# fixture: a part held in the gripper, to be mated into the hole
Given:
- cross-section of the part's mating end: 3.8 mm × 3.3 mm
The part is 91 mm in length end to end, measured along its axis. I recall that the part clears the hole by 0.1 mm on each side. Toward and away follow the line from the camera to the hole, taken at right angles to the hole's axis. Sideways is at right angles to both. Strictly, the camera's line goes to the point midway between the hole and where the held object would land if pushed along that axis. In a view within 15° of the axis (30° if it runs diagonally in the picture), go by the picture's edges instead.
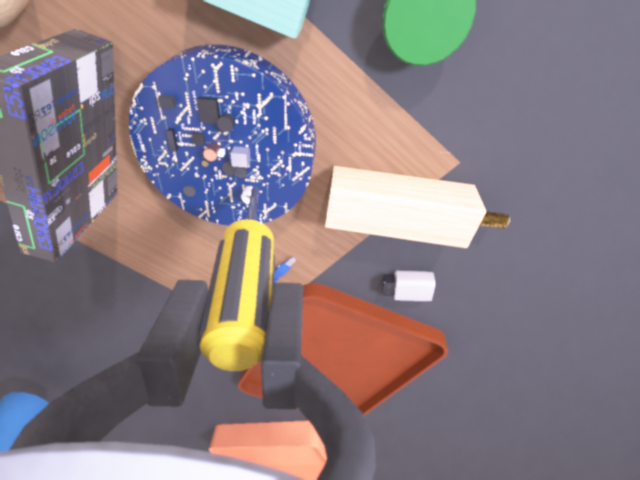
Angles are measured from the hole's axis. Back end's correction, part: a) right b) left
b

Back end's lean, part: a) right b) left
a

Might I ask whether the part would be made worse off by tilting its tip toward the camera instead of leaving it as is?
No

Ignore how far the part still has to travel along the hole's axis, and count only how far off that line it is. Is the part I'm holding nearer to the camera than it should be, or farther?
It's nearer than it should be.

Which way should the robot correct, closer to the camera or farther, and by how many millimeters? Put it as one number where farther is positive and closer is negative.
+9.1 mm

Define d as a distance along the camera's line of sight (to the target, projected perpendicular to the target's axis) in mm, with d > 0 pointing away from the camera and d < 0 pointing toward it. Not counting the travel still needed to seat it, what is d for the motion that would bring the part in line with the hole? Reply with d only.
9.1

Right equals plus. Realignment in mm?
-1.5 mm

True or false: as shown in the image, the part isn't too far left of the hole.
True
